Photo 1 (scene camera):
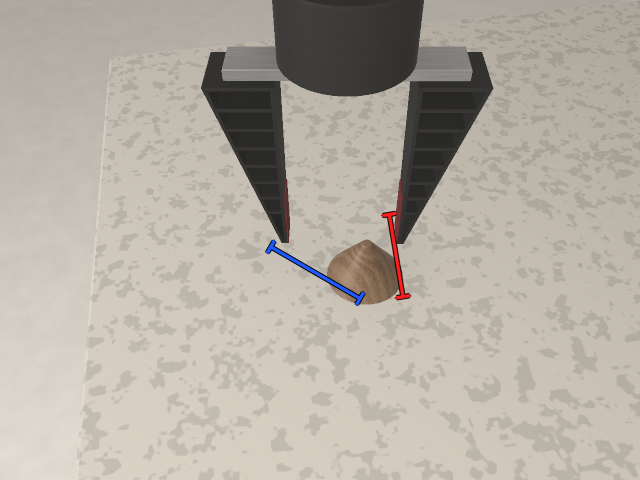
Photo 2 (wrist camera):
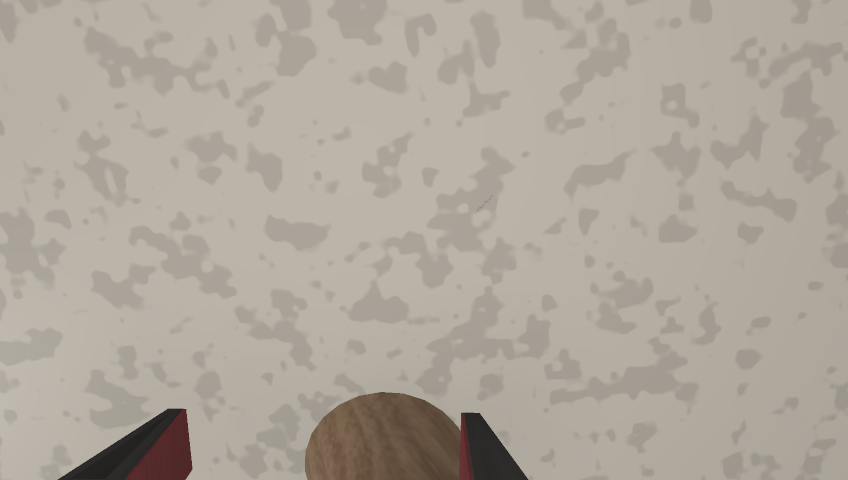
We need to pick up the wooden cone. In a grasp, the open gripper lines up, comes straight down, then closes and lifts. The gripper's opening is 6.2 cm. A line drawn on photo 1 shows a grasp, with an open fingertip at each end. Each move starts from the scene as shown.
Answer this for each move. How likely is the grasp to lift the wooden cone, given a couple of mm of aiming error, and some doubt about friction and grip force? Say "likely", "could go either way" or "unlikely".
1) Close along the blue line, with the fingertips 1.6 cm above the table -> unlikely
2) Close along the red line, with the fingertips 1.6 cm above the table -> unlikely
